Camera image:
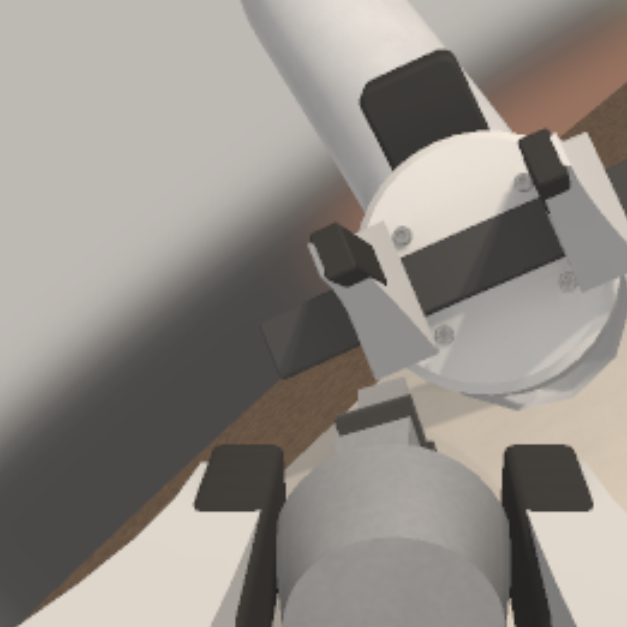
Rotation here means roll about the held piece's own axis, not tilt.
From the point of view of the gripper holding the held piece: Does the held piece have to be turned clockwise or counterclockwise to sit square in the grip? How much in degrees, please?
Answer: Clockwise, 17°
